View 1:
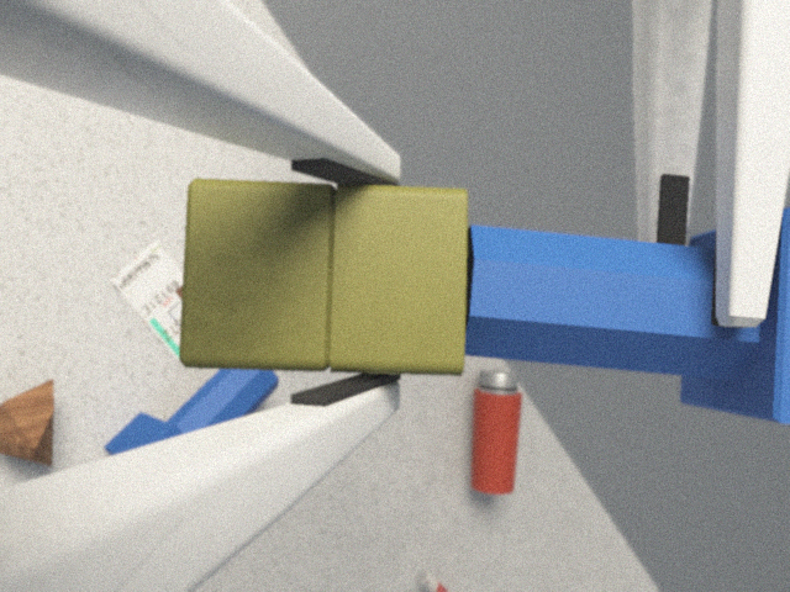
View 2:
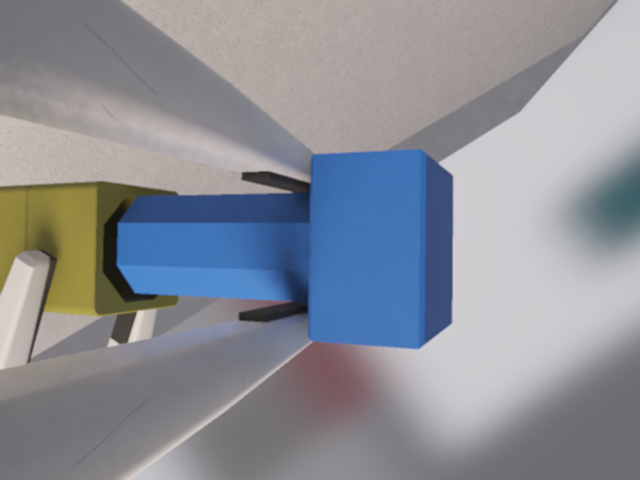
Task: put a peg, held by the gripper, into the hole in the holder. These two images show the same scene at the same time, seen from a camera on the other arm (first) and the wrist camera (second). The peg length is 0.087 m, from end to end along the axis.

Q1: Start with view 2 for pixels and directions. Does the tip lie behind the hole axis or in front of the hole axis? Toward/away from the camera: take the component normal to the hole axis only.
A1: Behind
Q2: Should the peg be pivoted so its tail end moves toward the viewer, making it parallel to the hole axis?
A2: Yes
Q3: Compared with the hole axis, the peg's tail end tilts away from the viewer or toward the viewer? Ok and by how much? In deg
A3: Away, 3°
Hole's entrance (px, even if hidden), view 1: [453, 287]
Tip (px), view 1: [461, 291]
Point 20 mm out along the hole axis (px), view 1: [542, 290]
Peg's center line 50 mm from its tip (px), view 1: [681, 312]
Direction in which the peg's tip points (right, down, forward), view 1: [-1.00, -0.09, -0.03]
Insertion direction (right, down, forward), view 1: [-1.00, -0.03, -0.04]
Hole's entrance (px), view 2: [141, 248]
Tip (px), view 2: [149, 244]
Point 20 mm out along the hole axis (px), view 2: [196, 249]
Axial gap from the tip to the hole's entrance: 2.2 mm
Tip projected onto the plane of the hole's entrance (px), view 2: [143, 244]
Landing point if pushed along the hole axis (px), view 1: [452, 291]
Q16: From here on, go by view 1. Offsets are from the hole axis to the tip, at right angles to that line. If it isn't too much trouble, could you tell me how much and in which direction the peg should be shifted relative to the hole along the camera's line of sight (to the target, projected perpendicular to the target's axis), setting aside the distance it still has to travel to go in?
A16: 1.2 mm toward the camera
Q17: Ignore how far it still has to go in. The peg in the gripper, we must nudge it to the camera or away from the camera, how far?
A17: To the camera, 1.2 mm.
